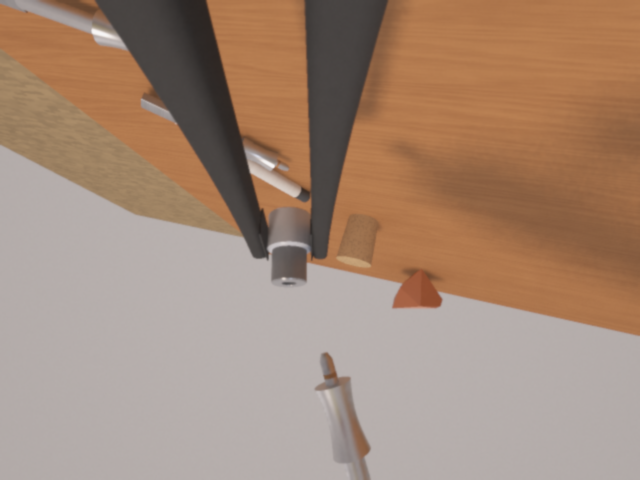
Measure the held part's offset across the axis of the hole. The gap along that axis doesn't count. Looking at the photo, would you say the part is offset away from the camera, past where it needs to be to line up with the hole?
Yes
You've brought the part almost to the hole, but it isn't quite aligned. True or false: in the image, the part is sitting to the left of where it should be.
False
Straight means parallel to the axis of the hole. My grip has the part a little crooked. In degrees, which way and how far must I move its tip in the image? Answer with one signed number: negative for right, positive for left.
-15°
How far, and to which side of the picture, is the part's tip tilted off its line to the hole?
15° to the left
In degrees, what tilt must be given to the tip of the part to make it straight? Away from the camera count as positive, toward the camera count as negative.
+10°
